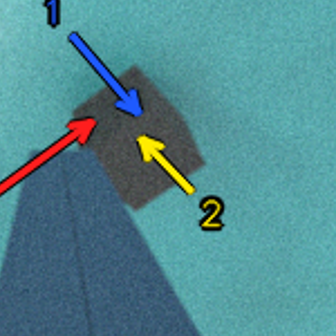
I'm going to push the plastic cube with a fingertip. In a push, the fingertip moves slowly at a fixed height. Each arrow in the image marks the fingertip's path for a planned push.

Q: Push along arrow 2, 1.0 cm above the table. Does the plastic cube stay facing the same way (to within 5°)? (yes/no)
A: yes
